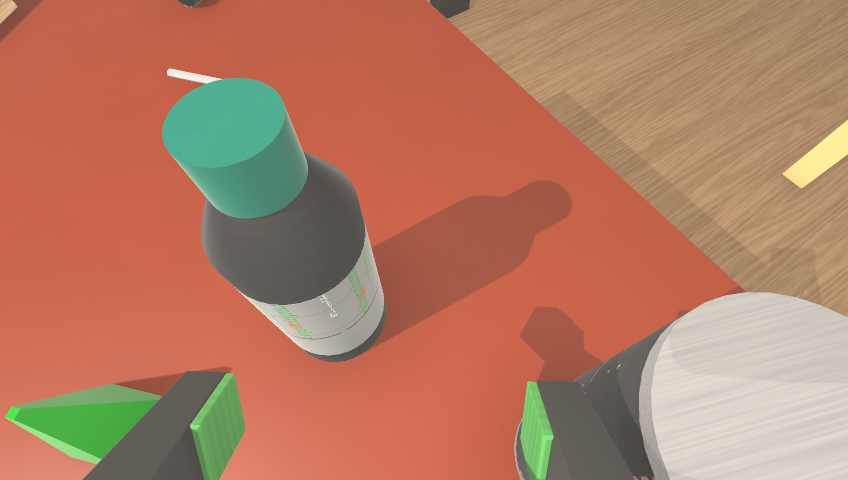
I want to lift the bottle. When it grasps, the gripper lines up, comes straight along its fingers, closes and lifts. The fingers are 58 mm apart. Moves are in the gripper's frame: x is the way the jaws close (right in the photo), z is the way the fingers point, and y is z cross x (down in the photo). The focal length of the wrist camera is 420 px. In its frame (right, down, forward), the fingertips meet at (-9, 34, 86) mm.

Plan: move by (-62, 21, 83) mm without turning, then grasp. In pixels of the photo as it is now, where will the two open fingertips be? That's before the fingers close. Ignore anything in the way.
(186, 290) and (326, 293)

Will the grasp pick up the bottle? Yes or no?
No

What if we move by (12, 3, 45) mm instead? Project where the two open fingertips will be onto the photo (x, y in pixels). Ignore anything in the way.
(346, 304) and (534, 309)

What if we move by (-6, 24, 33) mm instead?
(281, 383) and (474, 389)

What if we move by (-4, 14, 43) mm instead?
(295, 335) and (479, 339)

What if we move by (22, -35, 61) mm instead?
(379, 171) and (568, 174)

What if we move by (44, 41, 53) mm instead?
(444, 385) and (607, 390)

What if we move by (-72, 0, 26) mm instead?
(17, 322) and (230, 327)

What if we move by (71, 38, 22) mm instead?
(542, 458) and (749, 464)
